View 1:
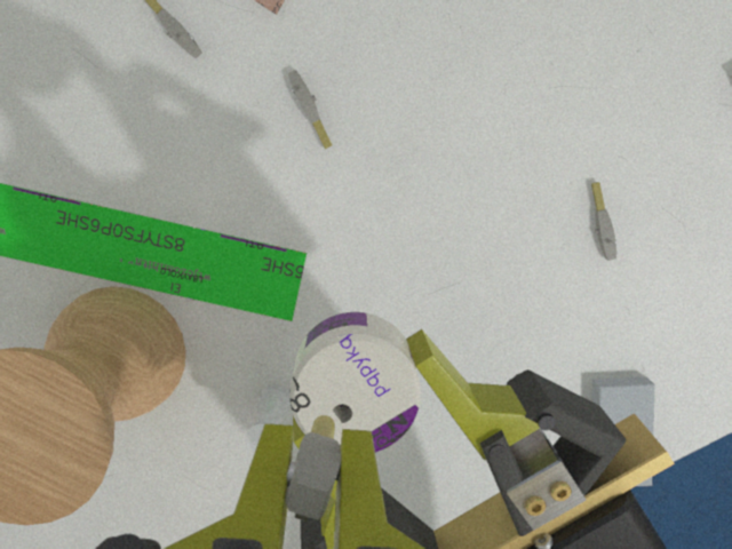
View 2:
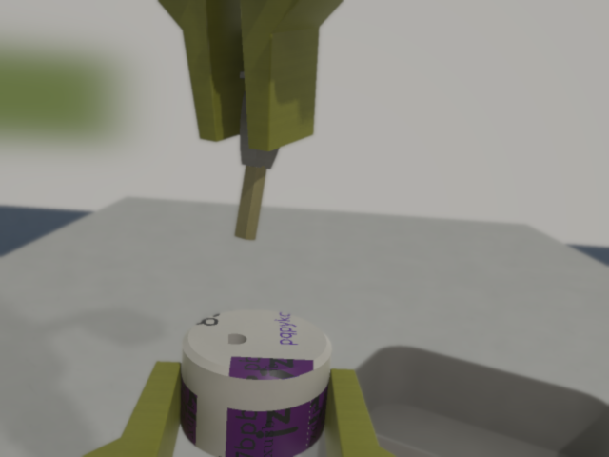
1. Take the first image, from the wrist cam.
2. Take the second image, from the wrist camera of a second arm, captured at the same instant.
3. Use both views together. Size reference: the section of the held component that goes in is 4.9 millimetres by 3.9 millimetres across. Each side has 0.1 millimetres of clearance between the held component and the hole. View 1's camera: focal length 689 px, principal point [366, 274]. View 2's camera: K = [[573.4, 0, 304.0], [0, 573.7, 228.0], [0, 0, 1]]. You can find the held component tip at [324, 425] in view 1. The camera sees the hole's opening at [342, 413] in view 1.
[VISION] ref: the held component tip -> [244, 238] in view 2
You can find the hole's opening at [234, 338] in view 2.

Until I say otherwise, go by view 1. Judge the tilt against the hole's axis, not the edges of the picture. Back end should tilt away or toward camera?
away

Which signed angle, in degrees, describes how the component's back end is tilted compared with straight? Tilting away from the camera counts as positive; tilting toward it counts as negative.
-12°

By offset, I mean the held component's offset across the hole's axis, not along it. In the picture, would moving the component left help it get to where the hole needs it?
No

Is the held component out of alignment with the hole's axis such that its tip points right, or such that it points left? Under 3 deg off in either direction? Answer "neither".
neither

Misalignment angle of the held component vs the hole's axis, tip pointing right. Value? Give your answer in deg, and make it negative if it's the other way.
1

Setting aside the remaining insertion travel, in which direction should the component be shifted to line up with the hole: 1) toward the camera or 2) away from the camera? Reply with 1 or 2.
2

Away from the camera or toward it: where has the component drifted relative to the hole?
Toward it

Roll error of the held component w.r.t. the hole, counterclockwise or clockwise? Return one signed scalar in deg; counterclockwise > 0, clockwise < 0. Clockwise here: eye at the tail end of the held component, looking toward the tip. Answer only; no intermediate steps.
39

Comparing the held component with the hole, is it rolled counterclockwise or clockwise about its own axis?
counterclockwise
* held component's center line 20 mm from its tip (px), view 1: [318, 453]
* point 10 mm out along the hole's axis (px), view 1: [341, 432]
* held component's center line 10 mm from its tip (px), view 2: [251, 193]
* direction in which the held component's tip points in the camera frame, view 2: [-0.17, 0.98, 0.07]
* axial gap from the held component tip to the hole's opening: 20.4 mm
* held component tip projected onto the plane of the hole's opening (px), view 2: [240, 324]
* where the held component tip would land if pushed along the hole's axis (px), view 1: [327, 388]
